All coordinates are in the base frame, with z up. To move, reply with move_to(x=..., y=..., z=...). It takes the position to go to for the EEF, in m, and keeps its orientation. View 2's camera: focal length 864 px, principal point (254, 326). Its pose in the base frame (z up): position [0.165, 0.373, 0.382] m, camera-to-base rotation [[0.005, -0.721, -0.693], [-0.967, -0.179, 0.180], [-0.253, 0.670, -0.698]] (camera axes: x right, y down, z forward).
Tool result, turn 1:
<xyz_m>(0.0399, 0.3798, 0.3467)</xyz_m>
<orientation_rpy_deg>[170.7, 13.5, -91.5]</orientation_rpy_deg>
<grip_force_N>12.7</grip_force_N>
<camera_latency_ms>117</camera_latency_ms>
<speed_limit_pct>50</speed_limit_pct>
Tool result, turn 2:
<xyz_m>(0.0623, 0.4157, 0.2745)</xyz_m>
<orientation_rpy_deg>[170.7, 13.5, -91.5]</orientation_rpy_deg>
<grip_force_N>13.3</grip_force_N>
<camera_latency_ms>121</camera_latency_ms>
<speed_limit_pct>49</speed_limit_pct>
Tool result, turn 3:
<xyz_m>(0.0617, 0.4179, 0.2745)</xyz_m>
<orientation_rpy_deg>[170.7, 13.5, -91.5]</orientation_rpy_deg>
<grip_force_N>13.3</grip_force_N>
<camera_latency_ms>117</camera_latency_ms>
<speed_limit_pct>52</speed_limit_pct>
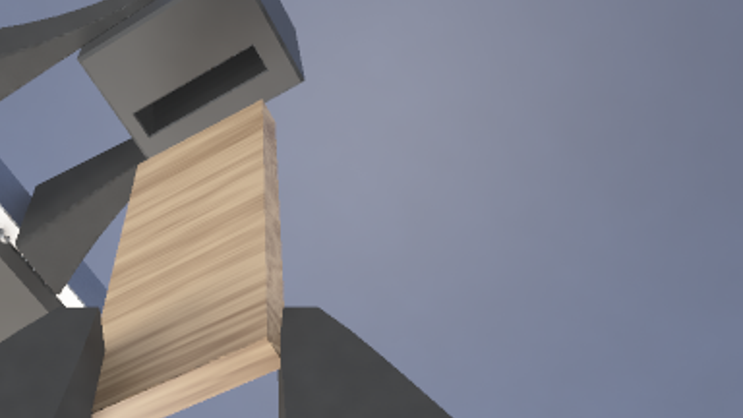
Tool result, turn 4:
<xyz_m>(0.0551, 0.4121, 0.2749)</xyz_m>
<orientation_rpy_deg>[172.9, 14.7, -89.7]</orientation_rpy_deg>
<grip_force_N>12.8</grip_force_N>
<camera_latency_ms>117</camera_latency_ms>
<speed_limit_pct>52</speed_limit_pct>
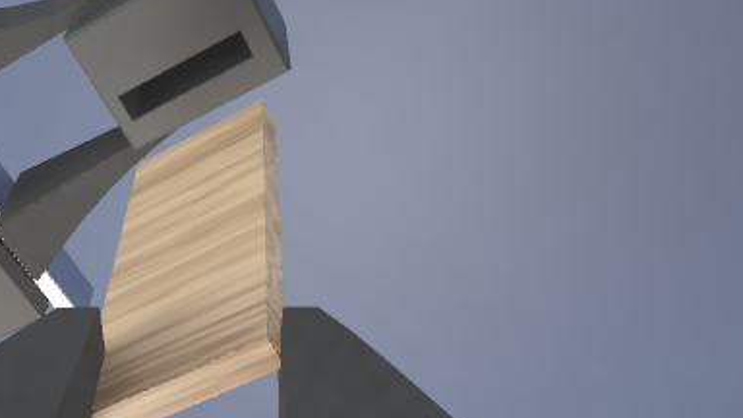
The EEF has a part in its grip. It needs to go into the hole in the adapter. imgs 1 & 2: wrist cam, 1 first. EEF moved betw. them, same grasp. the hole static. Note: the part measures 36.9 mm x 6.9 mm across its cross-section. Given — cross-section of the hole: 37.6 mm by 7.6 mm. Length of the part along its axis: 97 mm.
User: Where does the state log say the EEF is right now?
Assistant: (0.0551, 0.4121, 0.2749)
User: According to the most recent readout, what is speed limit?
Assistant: 52%
